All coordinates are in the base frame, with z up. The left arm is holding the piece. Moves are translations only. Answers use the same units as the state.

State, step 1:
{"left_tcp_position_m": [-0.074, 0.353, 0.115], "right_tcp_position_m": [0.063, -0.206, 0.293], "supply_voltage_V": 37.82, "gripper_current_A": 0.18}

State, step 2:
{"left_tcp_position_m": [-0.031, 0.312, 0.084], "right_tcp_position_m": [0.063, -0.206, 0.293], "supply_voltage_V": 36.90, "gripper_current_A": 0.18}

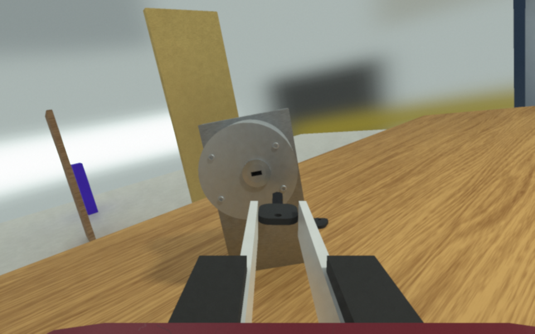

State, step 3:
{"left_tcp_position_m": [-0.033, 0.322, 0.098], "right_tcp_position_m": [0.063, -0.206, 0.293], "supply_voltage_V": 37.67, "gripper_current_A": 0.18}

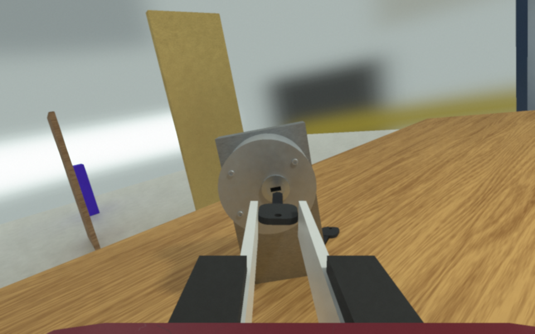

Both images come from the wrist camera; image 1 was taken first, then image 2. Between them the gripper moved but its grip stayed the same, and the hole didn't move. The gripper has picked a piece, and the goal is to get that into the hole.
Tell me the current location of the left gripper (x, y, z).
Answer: [-0.033, 0.322, 0.098]
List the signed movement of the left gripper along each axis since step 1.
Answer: [0.041, -0.031, -0.017]
